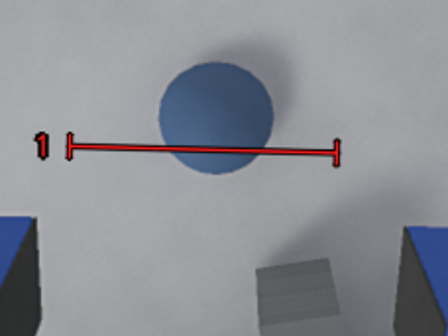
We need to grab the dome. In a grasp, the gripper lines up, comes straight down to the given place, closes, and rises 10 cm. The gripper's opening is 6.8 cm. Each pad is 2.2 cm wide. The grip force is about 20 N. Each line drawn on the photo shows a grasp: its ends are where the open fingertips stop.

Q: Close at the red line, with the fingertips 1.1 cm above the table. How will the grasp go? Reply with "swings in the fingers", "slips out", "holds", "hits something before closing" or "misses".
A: slips out
